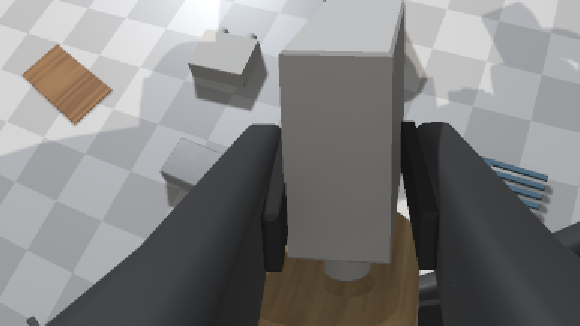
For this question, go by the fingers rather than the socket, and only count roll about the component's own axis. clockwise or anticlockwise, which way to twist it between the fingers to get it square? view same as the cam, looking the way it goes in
anticlockwise
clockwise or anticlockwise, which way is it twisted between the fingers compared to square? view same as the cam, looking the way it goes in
clockwise
